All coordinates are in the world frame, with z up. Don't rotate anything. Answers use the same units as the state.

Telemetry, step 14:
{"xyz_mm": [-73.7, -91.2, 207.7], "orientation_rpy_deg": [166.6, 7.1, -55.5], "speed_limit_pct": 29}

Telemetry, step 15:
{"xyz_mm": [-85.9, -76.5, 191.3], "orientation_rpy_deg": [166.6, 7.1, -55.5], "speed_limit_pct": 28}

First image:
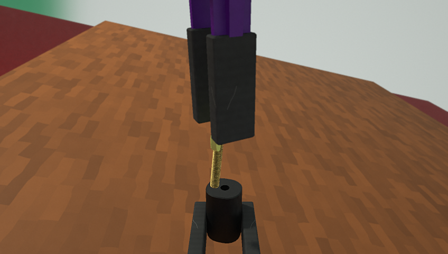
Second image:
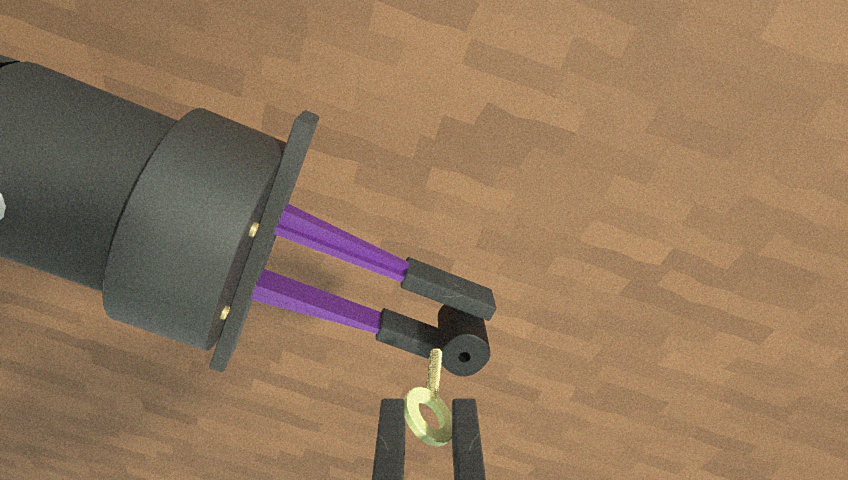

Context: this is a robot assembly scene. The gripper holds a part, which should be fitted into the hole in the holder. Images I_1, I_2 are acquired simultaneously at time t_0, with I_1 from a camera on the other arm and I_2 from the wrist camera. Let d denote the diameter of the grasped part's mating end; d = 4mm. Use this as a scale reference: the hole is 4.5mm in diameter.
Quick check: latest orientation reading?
[166.6, 7.1, -55.5]
